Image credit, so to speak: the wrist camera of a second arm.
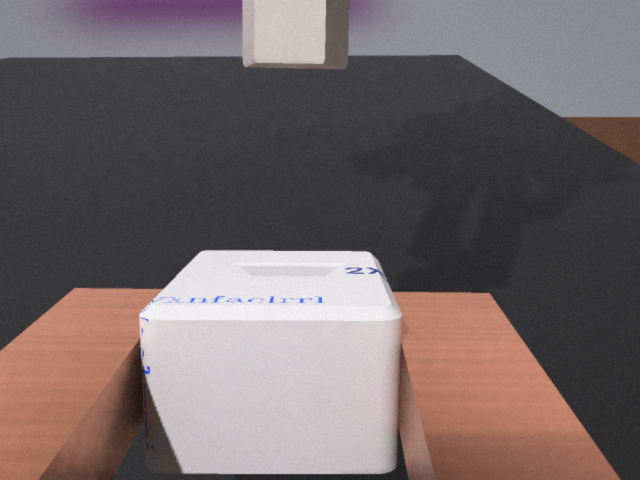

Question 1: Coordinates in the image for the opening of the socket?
[289, 269]
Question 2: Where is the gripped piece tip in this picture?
[292, 65]
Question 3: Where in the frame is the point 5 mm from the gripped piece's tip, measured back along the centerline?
[292, 22]
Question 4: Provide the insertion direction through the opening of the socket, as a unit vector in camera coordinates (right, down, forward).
[-0.01, 0.99, 0.17]
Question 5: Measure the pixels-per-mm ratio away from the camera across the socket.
1.7
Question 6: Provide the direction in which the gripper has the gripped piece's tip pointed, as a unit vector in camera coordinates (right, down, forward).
[-0.02, 0.98, 0.17]
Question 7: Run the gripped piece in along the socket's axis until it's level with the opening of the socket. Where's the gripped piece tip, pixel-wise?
[292, 272]
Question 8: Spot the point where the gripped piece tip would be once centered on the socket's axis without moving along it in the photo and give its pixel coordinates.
[289, 67]
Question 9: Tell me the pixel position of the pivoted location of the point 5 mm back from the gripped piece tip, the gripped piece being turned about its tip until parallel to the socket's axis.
[292, 22]
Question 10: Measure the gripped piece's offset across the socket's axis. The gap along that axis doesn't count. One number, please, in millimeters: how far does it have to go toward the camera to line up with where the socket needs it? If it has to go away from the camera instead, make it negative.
-2 mm
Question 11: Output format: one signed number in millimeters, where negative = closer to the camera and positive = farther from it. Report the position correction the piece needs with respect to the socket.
2
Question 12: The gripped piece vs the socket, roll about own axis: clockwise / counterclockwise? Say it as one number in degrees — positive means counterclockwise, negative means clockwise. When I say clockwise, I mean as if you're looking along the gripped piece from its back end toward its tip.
-3
